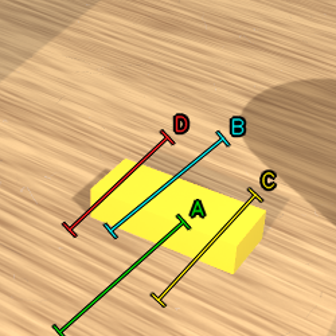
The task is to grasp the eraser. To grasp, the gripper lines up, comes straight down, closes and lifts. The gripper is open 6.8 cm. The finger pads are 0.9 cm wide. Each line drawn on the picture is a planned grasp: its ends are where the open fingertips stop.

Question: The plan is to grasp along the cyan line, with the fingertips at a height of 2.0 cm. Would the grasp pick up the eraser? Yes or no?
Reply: No
